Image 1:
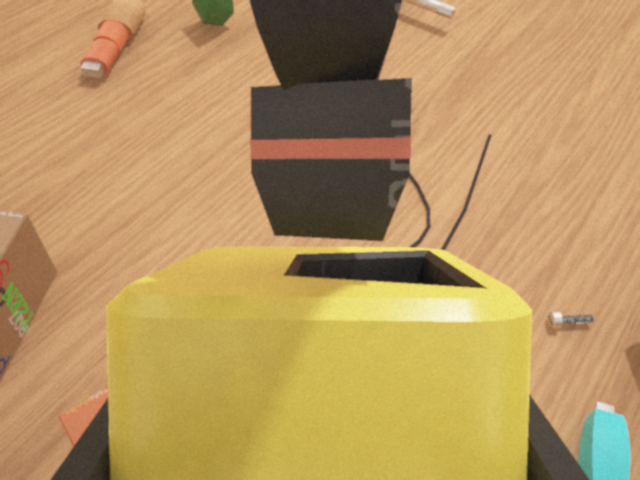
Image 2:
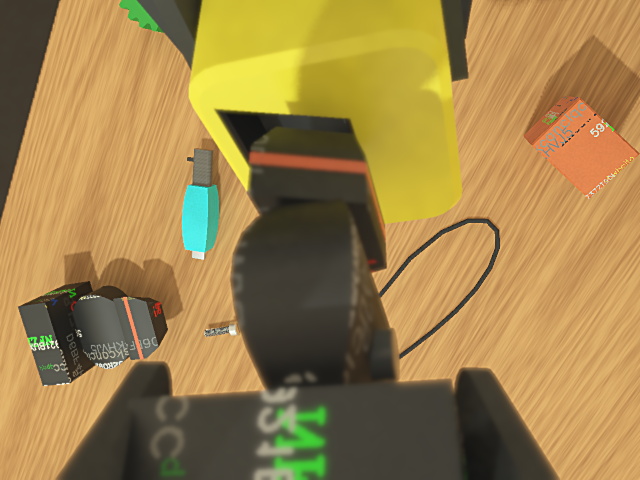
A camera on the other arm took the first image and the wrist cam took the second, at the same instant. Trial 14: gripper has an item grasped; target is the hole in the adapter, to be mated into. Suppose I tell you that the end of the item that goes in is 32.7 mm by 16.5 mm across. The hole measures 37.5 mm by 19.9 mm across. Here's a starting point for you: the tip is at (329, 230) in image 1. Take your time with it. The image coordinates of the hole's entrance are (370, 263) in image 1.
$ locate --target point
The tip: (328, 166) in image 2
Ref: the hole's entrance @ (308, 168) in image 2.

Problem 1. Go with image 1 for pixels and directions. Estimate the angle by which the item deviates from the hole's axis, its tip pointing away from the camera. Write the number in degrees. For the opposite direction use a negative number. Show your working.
If it were straight, the item would be seen about 86° from end-on
It's seen about 85° from end-on
Its rear end leans 86 - 85 = 1° nearer to the camera, so its tip points further from the camera
Answer: 1
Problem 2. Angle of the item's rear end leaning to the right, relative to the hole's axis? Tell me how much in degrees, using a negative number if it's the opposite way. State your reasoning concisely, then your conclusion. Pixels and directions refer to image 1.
Tip at (329, 230)
20 mm back along its center line: (330, 67)
If it were straight, that would be at (330, 68)
The difference has a component of 0.6 px to the right
At about 8.15 px/mm, that's 0.6 / 8.15 = 0.1 mm
Its rear end leans asin(0.1 / 20) = 0° that way
Answer: 0
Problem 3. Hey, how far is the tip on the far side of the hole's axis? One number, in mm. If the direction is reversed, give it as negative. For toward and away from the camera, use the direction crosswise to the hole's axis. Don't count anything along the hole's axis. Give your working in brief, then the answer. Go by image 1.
Image 1: tip at (329, 230), hole at (370, 263)
Image 2: tip at (328, 166), hole at (308, 168)
Let g be the gap along the axis, d the offset away from image 1's camera, and s the offset to the right in image 1
s ≈ -5.5 mm
In image 1 it looks 4.2 mm out along the axis: 0.99 g + 0.12 d = 4.2
In image 2 it looks -0.5 mm out along the axis: 0.8 g + 0.58 d + 0.16 s = -0.5
Solving: g = 5.0 mm, d = -6.2 mm
Answer: -6.2
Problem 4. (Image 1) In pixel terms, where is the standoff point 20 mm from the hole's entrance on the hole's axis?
(372, 115)
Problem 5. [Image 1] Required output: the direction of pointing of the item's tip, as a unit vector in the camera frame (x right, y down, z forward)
[-0.01, 0.99, 0.11]
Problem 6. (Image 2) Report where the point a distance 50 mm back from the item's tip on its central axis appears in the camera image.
(326, 457)
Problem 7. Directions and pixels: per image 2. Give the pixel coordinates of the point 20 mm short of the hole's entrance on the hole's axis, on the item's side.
(306, 259)
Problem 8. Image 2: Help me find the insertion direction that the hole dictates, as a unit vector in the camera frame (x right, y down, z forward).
[0.00, -0.86, 0.50]
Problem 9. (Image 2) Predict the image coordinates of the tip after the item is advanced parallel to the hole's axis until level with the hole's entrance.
(328, 144)
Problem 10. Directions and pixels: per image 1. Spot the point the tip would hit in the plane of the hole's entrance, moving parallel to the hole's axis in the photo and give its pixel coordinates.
(329, 269)
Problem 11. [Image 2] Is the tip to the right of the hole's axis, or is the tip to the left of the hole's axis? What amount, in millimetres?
right, 3.8 mm
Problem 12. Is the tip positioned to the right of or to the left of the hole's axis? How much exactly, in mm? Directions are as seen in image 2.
right, 3.8 mm
